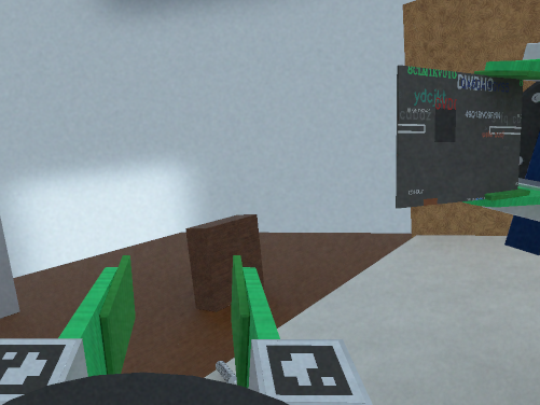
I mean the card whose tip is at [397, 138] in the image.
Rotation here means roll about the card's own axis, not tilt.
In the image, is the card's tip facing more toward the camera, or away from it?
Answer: Toward
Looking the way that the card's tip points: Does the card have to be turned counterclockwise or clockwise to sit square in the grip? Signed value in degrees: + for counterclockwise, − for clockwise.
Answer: 14
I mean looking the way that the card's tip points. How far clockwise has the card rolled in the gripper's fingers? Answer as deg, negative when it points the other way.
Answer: 14
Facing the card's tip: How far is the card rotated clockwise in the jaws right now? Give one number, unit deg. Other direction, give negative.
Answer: -14
